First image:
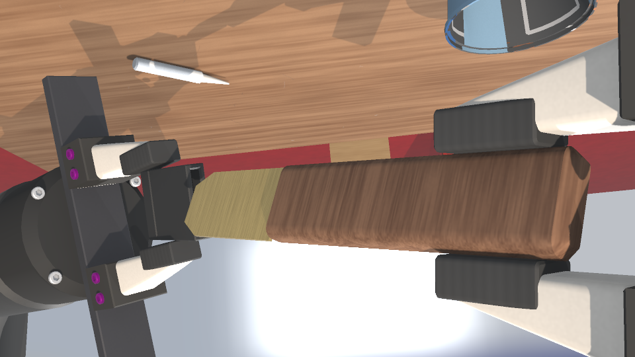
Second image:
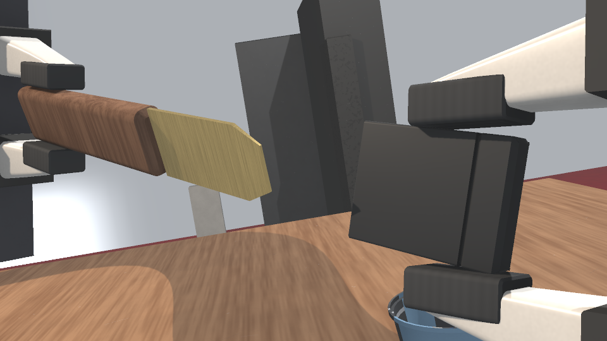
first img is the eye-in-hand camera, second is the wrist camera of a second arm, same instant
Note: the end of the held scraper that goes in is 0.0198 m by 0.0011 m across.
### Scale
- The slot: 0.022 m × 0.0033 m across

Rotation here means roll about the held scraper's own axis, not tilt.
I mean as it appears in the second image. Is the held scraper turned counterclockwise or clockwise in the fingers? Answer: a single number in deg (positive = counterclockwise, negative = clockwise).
+20

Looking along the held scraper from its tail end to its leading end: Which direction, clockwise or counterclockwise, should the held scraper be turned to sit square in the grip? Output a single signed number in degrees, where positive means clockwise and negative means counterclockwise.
-20

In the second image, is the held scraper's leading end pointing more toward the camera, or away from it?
toward

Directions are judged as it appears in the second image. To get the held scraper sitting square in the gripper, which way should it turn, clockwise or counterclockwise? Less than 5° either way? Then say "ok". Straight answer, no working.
clockwise
